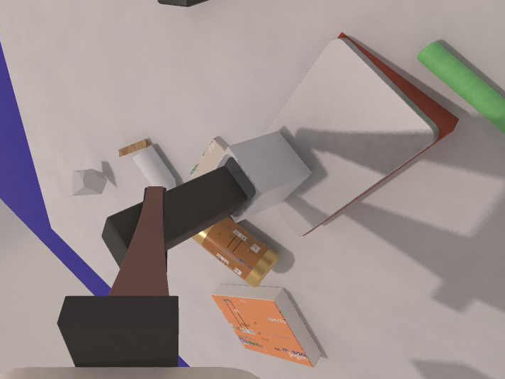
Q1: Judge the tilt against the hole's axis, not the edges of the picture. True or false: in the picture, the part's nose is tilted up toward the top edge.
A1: True

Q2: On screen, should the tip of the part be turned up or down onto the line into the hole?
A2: down

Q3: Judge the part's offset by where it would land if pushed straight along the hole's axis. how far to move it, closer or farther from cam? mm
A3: closer, 2.9 mm

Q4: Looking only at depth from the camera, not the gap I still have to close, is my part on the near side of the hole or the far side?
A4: It's on the far side.

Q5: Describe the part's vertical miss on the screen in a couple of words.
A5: Too far down

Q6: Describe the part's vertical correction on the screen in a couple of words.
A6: Move it up

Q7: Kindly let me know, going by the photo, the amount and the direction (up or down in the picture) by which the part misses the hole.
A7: Down, 1.5 mm

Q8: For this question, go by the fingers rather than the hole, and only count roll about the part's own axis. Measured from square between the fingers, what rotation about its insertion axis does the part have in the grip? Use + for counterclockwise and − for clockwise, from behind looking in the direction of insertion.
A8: -30°

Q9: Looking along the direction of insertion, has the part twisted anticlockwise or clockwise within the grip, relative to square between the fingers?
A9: clockwise

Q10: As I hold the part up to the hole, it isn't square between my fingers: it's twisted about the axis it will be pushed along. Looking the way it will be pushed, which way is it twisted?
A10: Clockwise

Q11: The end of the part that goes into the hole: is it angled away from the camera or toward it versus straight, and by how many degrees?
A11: Away from the camera, 2°

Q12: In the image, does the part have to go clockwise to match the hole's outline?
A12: No.

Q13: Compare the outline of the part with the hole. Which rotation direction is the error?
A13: Clockwise

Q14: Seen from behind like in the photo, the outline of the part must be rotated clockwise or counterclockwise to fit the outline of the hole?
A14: counterclockwise
